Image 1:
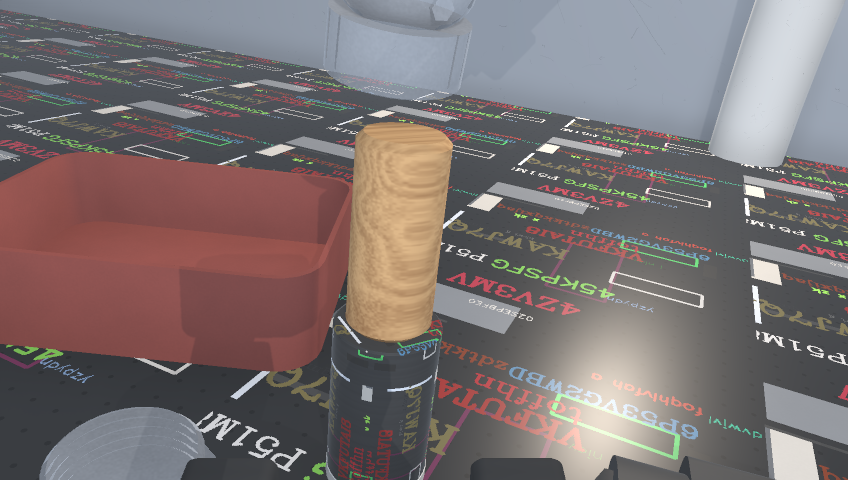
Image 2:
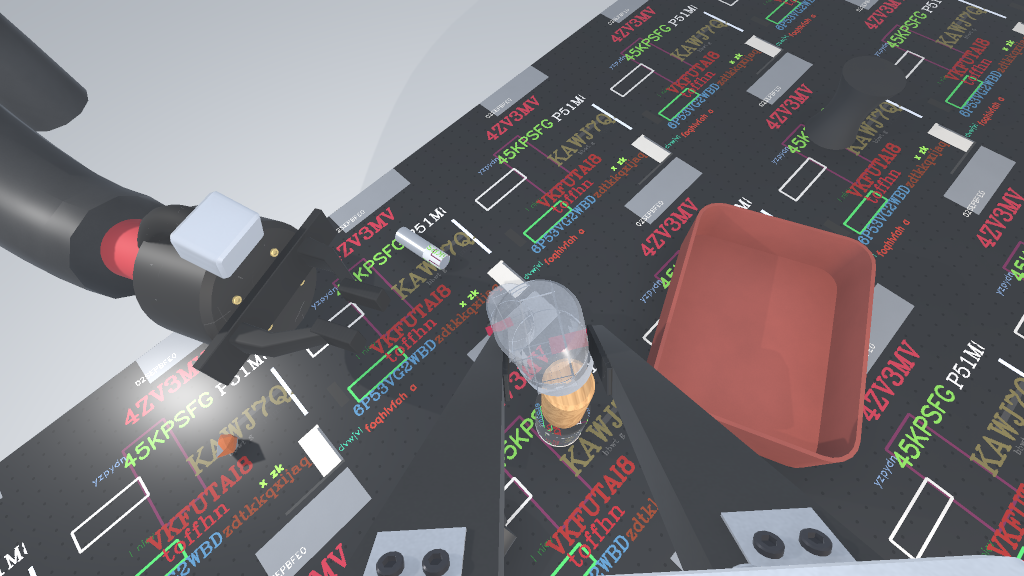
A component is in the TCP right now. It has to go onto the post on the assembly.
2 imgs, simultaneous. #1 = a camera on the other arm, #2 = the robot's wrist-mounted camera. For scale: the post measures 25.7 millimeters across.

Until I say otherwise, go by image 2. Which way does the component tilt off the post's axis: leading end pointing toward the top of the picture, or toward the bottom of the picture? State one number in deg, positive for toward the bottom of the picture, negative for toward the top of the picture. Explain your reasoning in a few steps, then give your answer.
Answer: Leading end at [556, 360]
50 mm back along its center line: [537, 322]
If it were straight, that would be at [562, 319]
The difference has a component of 1.1 px toward the bottom of the picture
At about 2.61 px/mm, that's 1.1 / 2.61 = 0.4 mm
Its top leans asin(0.4 / 50) = 0° that way
Answer: 0
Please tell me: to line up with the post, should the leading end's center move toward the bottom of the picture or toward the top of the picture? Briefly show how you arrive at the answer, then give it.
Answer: Leading end at [556, 360], post at [568, 382]
Gap along the axis ≈ 16.0 mm
Pushed straight on, it lands at [555, 369]
Its miss has a component of 13.5 px toward the top of the picture
Scale that way ≈ 2.04 px/mm
Offset = 13.5 / 2.04 = 6.6 mm
Answer: down
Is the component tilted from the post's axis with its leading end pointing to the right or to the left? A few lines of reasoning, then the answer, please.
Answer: Leading end at [556, 360]
50 mm back along its center line: [537, 322]
If it were straight, that would be at [562, 319]
The difference has a component of 24.5 px to the left
At about 2.8 px/mm, that's 24.5 / 2.8 = 8.8 mm
Its top leans asin(8.8 / 50) = 10° that way, so its leading end points to the right
Answer: right
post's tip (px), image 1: [405, 132]
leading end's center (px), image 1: [392, 73]
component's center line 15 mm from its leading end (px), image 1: [402, 9]
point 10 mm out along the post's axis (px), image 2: [569, 377]
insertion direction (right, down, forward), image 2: [0.06, 0.43, 0.90]
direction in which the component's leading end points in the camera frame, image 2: [0.23, 0.41, 0.88]
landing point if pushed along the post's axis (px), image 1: [387, 139]
